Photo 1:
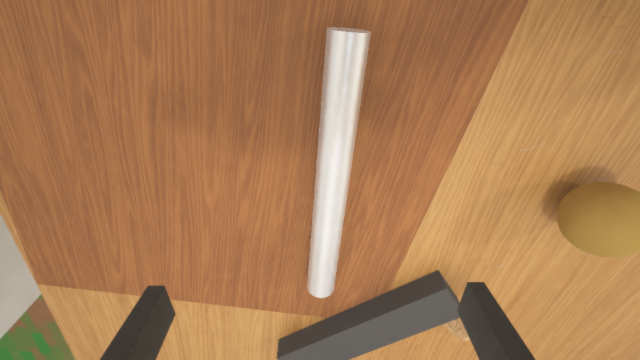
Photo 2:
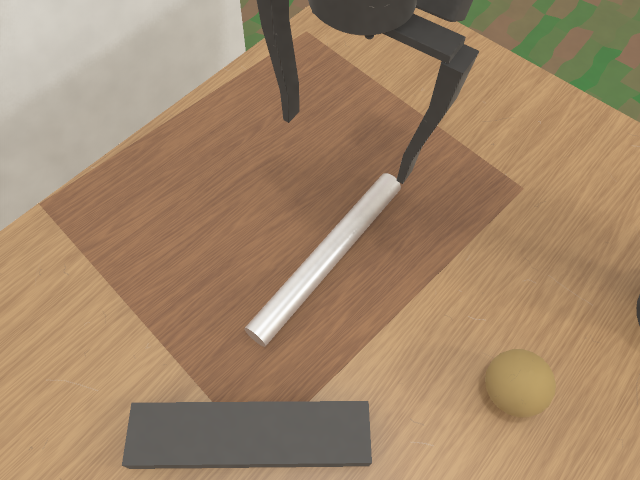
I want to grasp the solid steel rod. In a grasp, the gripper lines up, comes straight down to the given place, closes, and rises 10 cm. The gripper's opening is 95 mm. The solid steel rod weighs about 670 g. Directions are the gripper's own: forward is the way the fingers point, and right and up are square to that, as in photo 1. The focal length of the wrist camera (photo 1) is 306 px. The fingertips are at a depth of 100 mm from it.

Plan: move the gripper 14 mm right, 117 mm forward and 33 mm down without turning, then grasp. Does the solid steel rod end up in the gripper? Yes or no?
Yes

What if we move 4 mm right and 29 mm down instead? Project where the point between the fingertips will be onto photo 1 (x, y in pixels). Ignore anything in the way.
(327, 349)

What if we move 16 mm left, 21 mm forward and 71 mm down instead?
(285, 356)
